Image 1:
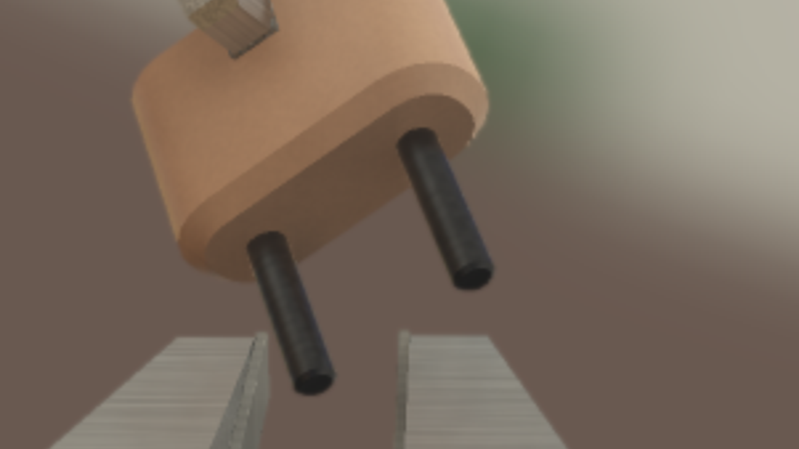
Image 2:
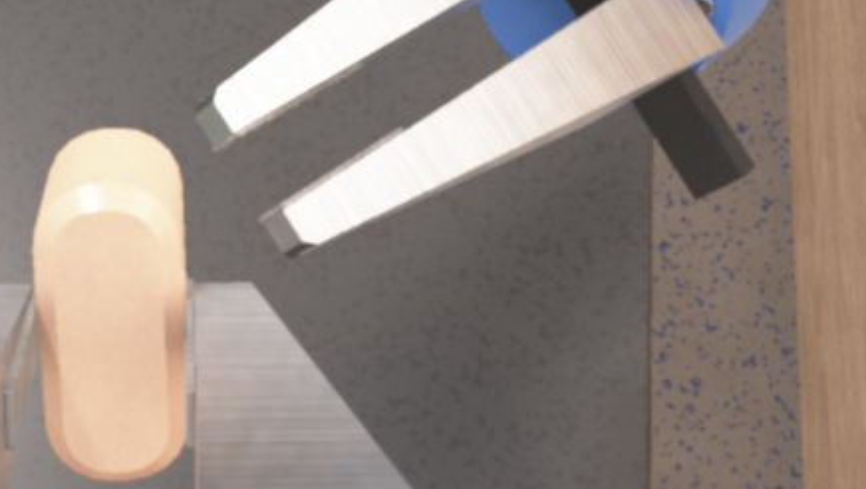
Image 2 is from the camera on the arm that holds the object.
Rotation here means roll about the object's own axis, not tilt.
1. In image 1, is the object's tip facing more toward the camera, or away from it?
toward
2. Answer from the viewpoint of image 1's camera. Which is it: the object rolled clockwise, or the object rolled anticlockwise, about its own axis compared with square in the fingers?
clockwise
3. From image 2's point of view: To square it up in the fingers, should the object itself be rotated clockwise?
yes
